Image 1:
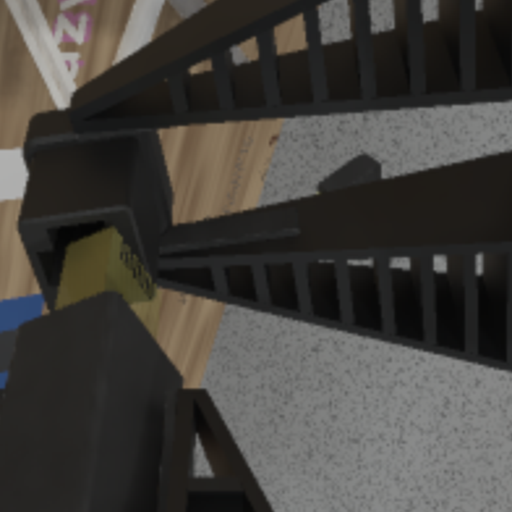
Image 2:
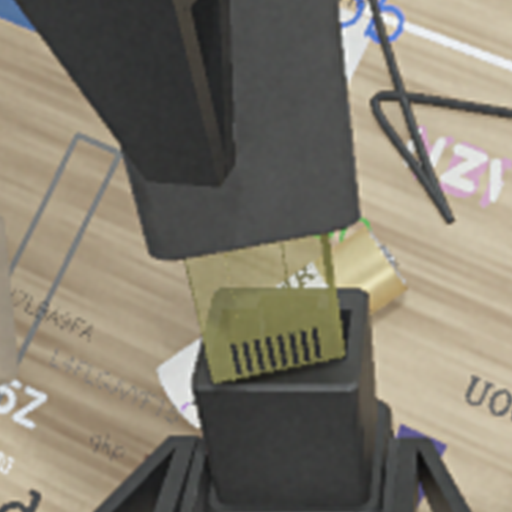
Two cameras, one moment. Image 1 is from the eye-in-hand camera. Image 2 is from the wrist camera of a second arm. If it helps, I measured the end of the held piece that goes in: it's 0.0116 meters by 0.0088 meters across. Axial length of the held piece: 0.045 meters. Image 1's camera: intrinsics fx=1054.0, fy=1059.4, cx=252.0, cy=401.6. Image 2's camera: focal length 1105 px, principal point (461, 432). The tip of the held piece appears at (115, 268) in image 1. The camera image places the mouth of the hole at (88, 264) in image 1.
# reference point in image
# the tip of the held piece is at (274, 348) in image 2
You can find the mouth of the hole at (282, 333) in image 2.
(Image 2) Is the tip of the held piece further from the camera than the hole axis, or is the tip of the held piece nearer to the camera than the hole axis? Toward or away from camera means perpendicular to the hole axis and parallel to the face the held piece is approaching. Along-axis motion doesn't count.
nearer

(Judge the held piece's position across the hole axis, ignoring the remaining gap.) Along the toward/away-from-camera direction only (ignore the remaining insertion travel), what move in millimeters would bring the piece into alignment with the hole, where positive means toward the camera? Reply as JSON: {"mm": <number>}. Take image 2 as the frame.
{"mm": -3.5}

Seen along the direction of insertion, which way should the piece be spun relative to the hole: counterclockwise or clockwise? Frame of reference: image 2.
It should be spun clockwise.
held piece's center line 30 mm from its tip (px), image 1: (88, 451)
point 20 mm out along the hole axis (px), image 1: (72, 373)
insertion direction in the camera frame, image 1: [-0.02, -0.71, 0.71]
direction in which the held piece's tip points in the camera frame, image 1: [0.00, -0.73, 0.69]
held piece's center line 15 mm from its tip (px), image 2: (247, 203)
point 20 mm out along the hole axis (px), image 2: (253, 142)
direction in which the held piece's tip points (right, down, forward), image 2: [0.02, 0.72, 0.70]
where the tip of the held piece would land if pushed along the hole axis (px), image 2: (275, 359)
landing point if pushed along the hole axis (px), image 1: (116, 261)
